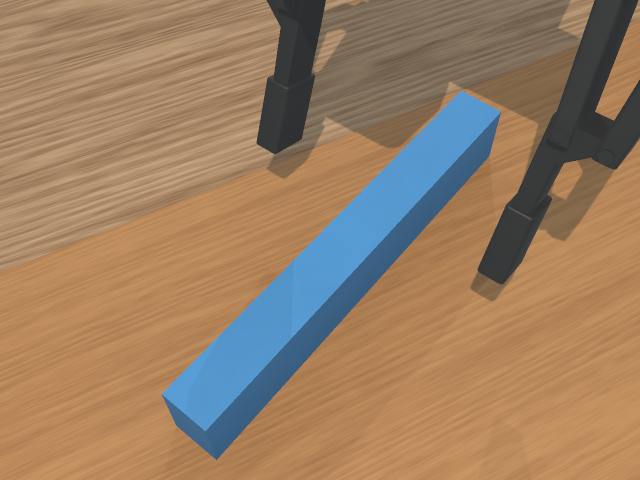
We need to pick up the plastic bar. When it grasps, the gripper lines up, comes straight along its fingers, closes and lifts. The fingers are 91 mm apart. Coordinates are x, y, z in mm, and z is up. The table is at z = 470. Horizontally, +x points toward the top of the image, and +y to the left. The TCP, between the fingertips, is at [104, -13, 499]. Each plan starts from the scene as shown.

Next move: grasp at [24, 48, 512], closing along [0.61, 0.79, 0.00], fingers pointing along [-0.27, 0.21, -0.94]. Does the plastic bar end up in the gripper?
No

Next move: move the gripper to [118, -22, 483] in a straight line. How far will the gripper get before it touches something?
All the way

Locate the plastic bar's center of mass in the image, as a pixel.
[351, 256]

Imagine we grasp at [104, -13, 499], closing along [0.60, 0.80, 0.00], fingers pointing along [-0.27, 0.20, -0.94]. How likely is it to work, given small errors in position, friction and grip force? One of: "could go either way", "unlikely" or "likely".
could go either way

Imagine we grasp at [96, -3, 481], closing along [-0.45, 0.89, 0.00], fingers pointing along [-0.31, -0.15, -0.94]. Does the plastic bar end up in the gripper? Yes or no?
No

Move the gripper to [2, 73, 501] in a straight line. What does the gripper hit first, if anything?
Nothing

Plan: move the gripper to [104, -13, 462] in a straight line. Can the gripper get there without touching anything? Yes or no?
No

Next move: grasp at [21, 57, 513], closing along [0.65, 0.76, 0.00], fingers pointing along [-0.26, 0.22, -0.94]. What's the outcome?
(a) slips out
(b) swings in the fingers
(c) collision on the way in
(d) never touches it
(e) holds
d

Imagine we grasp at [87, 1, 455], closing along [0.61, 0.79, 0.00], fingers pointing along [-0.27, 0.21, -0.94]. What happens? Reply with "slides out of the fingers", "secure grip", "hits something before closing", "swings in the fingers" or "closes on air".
hits something before closing
